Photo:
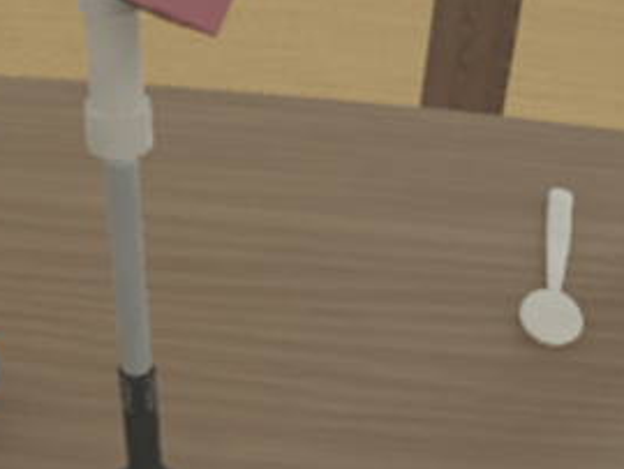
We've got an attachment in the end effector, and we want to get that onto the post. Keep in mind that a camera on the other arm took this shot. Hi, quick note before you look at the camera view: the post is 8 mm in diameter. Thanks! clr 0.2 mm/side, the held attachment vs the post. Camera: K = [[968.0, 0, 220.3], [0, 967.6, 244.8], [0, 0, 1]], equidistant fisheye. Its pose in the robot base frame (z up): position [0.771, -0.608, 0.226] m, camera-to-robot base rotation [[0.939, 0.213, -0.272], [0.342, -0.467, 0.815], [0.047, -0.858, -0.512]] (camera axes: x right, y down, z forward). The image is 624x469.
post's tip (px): [120, 155]
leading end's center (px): [120, 145]
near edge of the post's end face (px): [120, 161]
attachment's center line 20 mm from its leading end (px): [114, 57]
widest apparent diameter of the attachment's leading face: 65 px
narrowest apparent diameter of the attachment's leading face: 30 px
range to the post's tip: 22.3 cm
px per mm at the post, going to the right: 4.4
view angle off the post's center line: 62°
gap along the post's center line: 10.9 mm
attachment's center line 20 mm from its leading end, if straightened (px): [114, 57]
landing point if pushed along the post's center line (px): [123, 190]

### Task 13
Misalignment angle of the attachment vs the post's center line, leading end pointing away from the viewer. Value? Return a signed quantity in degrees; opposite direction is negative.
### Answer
0

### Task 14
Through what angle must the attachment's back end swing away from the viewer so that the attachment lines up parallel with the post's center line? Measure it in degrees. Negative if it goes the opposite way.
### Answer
0

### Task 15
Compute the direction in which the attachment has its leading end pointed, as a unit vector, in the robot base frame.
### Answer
[0.04, 0.07, -1.00]

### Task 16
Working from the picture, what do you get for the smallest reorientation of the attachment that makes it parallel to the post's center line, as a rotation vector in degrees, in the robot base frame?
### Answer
[0, 0, 0]

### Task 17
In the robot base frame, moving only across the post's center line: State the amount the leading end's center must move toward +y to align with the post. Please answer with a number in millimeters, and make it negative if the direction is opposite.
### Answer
14.1

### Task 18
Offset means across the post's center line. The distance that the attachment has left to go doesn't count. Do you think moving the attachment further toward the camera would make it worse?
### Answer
Yes

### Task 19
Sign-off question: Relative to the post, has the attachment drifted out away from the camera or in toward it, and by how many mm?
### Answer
In toward the camera, 15.9 mm
